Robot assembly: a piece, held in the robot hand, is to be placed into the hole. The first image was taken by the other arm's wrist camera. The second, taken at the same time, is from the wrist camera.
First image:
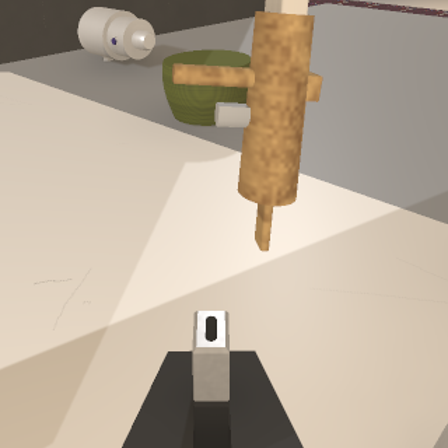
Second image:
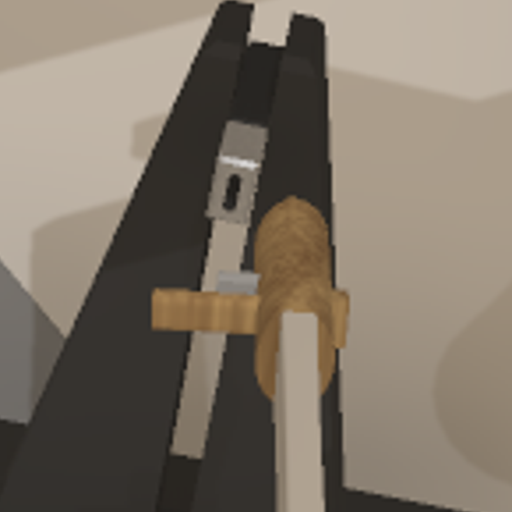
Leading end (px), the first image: [261, 244]
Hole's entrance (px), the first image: [211, 328]
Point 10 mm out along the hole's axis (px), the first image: [210, 243]
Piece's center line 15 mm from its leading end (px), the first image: [276, 98]
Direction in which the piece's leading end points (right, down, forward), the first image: [-0.07, 0.96, 0.27]
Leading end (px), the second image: [290, 216]
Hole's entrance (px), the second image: [232, 193]
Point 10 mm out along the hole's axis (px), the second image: [216, 258]
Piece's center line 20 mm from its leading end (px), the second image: [294, 339]
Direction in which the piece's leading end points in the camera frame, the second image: [-0.03, -0.36, 0.93]
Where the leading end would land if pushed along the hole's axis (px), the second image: [299, 168]
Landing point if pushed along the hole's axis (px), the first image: [259, 305]
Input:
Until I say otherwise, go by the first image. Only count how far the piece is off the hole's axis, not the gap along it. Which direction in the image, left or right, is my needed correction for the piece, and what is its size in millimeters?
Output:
Left, 5 mm
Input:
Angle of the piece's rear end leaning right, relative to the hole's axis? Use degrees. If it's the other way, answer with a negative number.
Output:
4
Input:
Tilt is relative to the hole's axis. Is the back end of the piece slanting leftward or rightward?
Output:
It slants rightward.
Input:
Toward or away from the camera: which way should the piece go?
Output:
Toward the camera
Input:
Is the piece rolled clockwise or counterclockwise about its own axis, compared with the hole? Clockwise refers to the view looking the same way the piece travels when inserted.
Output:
Counterclockwise
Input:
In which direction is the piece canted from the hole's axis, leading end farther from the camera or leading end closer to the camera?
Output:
Closer
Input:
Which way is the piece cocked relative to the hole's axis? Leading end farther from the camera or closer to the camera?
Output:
Closer
